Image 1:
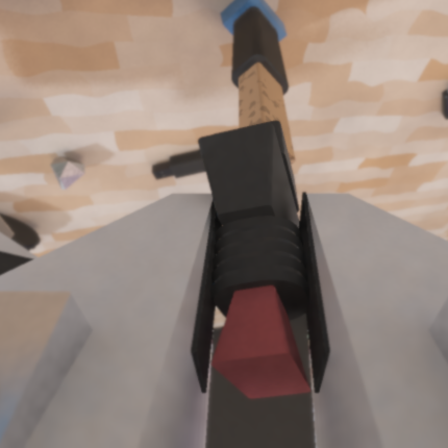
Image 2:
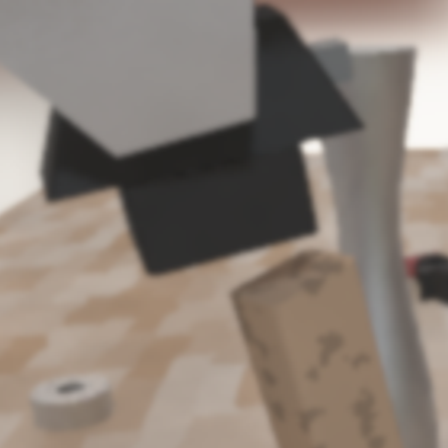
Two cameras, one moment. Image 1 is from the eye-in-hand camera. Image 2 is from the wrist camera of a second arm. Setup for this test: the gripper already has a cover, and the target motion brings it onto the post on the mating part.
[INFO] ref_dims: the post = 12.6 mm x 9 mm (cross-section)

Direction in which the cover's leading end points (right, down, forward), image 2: [0.12, 0.89, 0.44]
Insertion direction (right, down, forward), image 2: [0.18, 0.88, 0.45]
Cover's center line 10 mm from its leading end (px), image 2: (201, 146)
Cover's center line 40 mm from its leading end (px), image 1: (265, 361)
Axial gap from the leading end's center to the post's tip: 8 mm
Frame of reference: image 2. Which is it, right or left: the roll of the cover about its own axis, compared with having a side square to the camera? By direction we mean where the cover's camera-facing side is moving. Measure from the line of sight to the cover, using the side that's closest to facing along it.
Right
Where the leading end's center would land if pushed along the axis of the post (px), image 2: (242, 298)
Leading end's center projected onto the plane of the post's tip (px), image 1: (254, 137)
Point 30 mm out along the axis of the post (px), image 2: (216, 10)
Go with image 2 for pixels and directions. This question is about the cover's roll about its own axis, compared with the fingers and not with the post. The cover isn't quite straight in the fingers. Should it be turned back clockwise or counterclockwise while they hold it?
It should be turned back clockwise, 14 degrees.
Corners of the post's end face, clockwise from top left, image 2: (225, 293), (307, 247), (358, 257), (275, 306)
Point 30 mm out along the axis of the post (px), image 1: (277, 261)
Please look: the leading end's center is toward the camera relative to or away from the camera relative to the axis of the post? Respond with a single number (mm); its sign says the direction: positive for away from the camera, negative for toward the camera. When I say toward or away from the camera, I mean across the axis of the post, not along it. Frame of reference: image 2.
-3
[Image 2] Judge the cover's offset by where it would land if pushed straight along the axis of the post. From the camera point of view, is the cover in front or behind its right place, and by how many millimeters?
In front, 3 mm
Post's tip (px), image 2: (292, 275)
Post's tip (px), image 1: (267, 155)
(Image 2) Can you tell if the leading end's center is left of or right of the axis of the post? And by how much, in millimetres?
Left, 6 mm
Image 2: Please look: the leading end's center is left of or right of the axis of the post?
Left
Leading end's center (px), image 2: (223, 235)
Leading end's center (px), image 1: (255, 158)
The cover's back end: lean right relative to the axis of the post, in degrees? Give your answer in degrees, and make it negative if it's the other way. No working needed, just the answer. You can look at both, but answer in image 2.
3
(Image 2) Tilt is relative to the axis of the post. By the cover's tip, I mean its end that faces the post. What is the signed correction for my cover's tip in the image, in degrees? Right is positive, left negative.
3°
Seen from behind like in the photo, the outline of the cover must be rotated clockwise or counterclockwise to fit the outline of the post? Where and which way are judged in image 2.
counterclockwise
